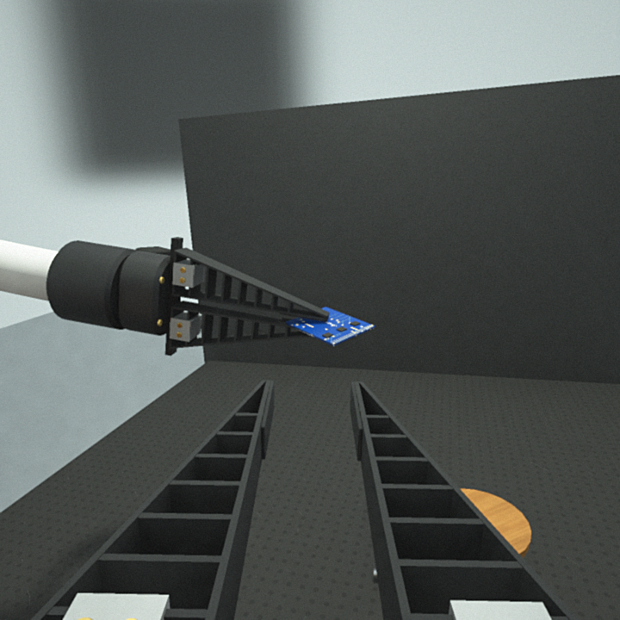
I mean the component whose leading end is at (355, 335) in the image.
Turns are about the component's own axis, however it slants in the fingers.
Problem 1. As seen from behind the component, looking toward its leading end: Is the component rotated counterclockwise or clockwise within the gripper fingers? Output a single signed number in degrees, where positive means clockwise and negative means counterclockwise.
12
